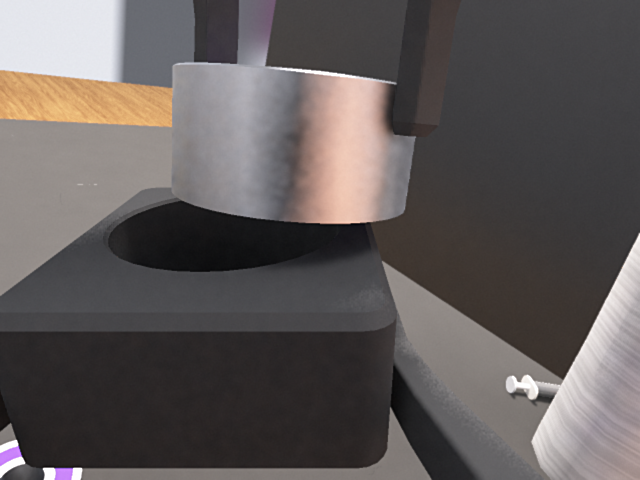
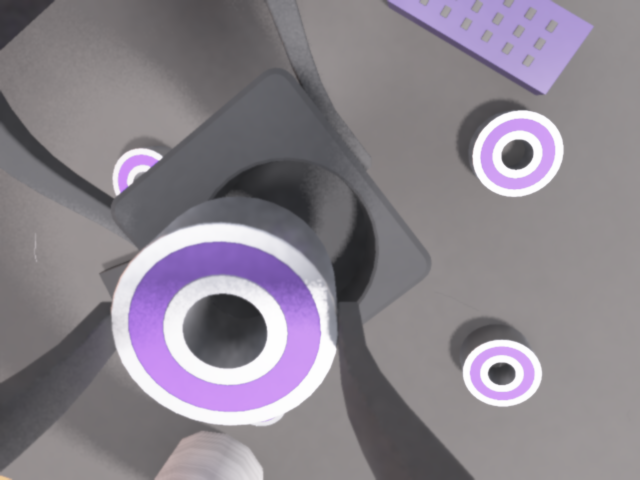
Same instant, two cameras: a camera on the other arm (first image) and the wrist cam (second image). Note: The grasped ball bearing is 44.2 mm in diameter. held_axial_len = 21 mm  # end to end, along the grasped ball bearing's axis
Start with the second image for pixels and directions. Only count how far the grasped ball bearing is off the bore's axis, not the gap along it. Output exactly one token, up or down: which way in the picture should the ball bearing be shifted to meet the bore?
up
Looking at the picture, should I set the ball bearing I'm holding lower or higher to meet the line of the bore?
higher
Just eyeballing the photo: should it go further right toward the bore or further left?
It should go further right.
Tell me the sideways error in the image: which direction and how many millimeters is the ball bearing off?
Left, 10.4 mm
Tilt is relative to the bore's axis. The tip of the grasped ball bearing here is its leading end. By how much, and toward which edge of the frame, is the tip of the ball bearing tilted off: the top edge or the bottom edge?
8° toward the top edge
